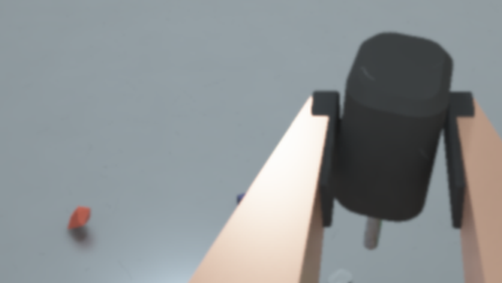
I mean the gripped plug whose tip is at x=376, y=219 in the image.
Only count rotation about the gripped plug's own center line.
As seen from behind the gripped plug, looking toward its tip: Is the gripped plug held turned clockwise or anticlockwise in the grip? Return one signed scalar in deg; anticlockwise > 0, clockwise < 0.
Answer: -9

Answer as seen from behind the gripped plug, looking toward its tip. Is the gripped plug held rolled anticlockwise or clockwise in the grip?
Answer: clockwise
